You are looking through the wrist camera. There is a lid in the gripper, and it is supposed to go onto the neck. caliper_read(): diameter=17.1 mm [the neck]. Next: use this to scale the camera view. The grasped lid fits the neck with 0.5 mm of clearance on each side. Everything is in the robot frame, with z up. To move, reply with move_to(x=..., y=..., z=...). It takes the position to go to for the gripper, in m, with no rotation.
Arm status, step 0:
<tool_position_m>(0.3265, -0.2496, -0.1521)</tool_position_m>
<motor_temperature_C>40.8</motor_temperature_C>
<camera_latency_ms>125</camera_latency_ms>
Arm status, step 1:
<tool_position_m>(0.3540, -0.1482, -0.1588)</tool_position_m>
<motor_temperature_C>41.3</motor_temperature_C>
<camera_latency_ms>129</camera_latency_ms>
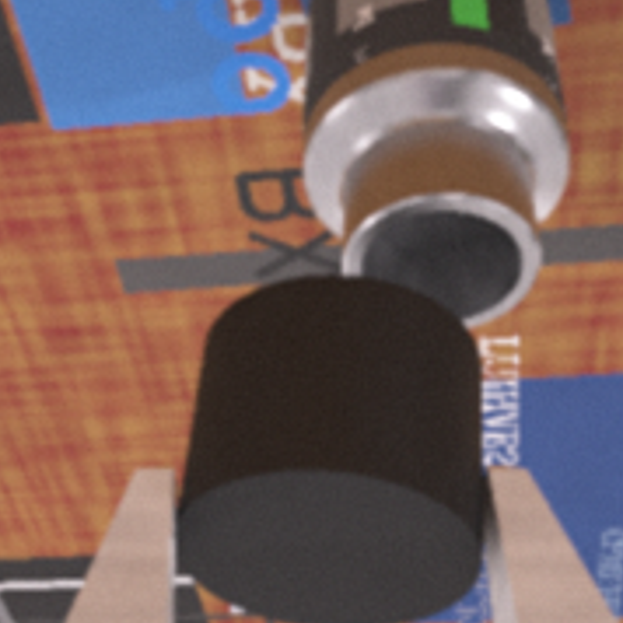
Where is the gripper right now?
(0.3540, -0.1482, -0.1588)
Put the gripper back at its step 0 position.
move_to(x=0.3265, y=-0.2496, z=-0.1521)
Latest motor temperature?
41.3 C
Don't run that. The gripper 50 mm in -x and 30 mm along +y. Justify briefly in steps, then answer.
Now at (0.3540, -0.1482, -0.1588)
Move by (-0.0500, 0.0300, 0.0000)
x: 0.3540 - 0.0500 = 0.3040
y: -0.1482 + 0.0300 = -0.1182
z: -0.1588 + 0.0000 = -0.1588
Answer: move_to(x=0.3040, y=-0.1182, z=-0.1588)
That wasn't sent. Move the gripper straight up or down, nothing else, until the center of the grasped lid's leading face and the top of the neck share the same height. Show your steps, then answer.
Now at (0.3540, -0.1482, -0.1588)
Move by (0.0000, 0.0000, -0.0124)
x: 0.3540 + 0.0000 = 0.3540
y: -0.1482 + 0.0000 = -0.1482
z: -0.1588 - 0.0124 = -0.1712
Answer: move_to(x=0.3540, y=-0.1482, z=-0.1712)
